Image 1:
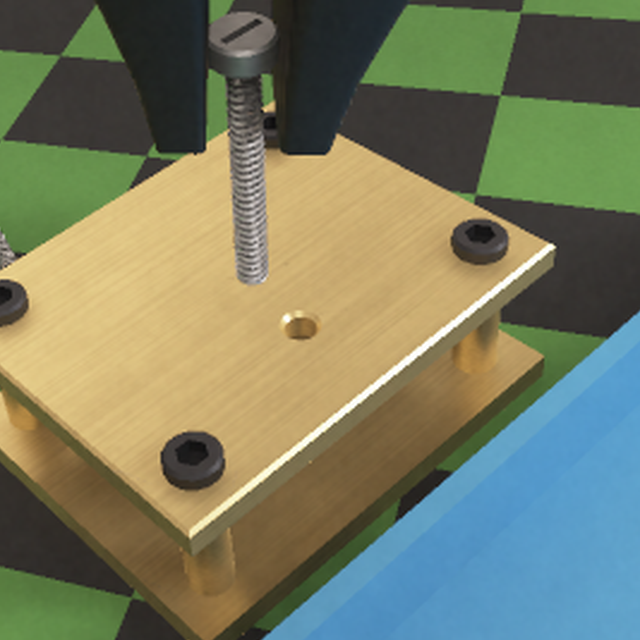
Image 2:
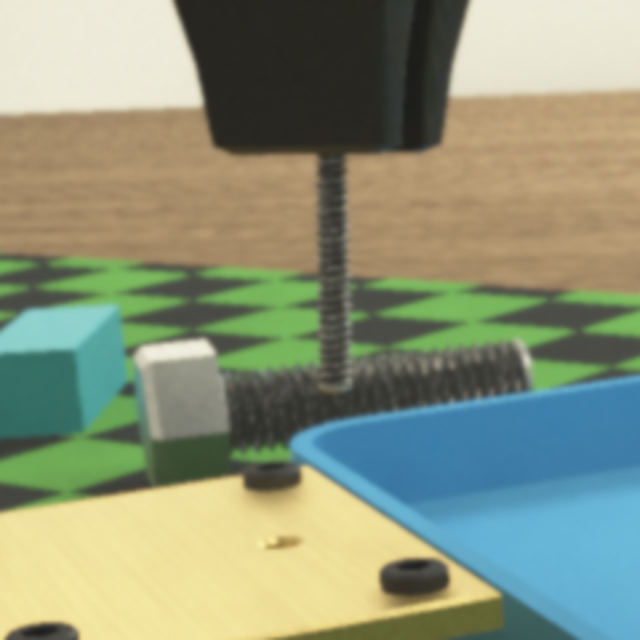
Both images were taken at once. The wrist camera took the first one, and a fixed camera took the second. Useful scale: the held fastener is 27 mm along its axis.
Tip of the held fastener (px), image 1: (252, 274)
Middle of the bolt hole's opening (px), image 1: (300, 325)
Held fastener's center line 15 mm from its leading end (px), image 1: (246, 146)
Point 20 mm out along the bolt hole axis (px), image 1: (289, 170)
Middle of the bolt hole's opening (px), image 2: (281, 542)
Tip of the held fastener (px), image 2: (335, 387)
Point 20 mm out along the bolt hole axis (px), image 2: (259, 321)
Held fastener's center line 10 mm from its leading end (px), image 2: (333, 270)
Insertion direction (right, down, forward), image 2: [0.06, 0.95, 0.30]
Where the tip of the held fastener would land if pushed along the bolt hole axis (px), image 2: (350, 558)
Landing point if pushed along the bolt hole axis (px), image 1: (263, 390)

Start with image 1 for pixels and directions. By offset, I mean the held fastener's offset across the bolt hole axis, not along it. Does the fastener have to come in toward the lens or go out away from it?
out

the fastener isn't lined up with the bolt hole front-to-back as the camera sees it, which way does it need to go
back, away from the camera

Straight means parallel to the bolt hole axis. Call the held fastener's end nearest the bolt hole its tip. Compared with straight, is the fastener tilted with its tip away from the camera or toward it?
It's tilted with its tip away from the camera.

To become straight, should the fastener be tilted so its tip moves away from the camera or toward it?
It should be tilted so its tip moves toward the camera.

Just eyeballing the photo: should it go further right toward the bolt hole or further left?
It should go further right.

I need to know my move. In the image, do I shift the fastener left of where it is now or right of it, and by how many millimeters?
Right of it, 4.2 mm
